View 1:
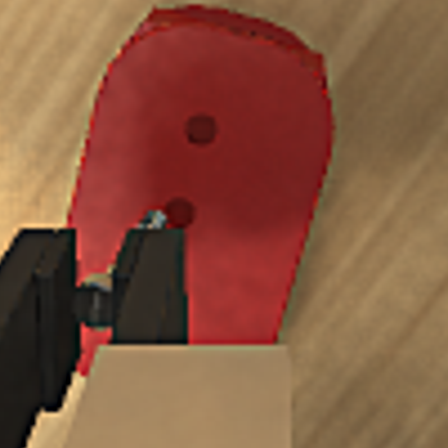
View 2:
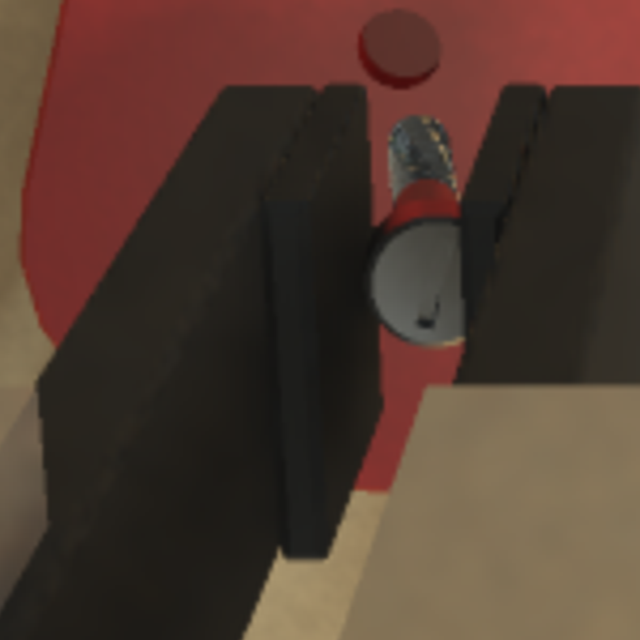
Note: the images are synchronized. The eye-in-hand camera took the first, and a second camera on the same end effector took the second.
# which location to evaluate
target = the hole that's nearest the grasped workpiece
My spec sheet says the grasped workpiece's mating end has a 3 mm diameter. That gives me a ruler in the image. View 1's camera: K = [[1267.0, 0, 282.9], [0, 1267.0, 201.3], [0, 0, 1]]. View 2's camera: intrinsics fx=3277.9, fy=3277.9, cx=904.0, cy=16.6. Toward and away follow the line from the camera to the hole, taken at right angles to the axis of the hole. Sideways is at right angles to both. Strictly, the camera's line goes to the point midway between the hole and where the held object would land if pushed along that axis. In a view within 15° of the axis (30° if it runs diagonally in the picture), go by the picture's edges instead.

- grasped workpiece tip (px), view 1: [156, 220]
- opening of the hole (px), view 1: [179, 213]
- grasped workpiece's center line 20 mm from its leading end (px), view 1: [107, 291]
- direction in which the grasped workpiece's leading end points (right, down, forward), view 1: [0.17, -0.37, 0.91]
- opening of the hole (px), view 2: [399, 49]
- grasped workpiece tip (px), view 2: [418, 142]
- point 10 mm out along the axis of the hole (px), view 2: [368, 113]
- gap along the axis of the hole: 9 mm
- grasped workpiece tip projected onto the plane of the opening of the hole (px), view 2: [442, 85]
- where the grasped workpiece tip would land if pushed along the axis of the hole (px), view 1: [162, 199]
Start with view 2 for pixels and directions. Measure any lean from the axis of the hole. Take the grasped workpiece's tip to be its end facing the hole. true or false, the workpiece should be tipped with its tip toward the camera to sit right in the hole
true
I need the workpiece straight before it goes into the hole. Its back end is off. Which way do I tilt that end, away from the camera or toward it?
Away from the camera.
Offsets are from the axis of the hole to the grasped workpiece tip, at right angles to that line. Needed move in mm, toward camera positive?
1 mm
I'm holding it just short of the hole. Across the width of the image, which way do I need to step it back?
To the left.
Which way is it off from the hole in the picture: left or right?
Right
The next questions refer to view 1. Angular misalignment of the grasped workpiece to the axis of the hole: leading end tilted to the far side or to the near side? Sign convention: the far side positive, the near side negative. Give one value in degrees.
-8
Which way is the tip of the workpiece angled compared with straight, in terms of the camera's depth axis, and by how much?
Toward the camera, 8°
